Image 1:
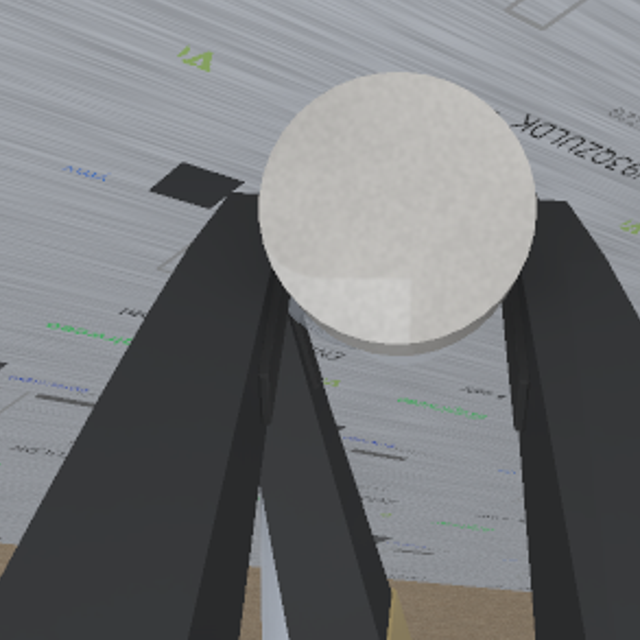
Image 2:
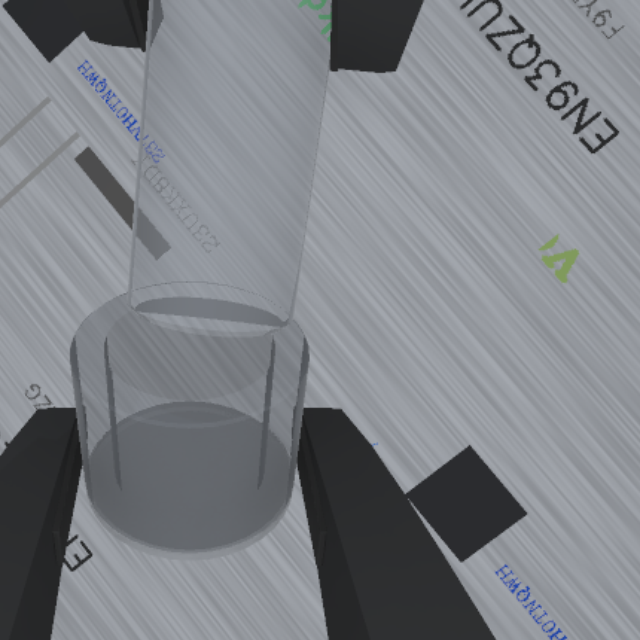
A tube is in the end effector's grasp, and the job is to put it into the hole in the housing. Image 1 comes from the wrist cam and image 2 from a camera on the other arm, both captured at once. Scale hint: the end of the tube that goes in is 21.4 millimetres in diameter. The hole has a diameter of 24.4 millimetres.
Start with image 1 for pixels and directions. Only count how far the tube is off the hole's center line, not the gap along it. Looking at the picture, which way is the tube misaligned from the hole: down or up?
Down

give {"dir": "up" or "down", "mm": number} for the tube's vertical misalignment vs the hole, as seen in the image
{"dir": "down", "mm": 5.0}

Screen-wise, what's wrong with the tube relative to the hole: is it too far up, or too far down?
It's too far down on the screen.

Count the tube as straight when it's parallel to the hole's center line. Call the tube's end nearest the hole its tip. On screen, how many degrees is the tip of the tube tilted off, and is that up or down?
21°, down

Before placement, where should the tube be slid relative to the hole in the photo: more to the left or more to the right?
It should be slid more to the left.

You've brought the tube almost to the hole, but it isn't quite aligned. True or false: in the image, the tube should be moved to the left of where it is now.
True
